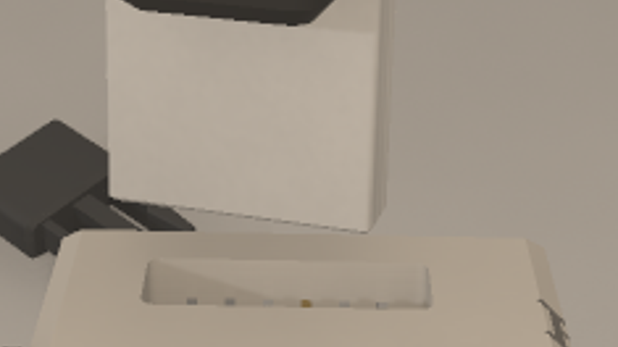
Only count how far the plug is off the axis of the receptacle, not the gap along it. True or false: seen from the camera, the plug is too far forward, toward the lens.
False
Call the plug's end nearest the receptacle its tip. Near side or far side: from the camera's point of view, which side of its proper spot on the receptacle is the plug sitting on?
Far side
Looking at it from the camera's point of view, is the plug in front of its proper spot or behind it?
behind
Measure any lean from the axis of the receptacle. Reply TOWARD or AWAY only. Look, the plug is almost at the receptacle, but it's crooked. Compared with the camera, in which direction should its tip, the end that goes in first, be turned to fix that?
AWAY
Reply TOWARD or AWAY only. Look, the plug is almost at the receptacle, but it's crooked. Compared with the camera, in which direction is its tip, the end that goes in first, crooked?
TOWARD
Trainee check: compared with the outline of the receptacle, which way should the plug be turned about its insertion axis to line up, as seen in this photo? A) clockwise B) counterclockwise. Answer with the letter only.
B
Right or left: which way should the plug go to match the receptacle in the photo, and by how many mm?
Right, 2.7 mm
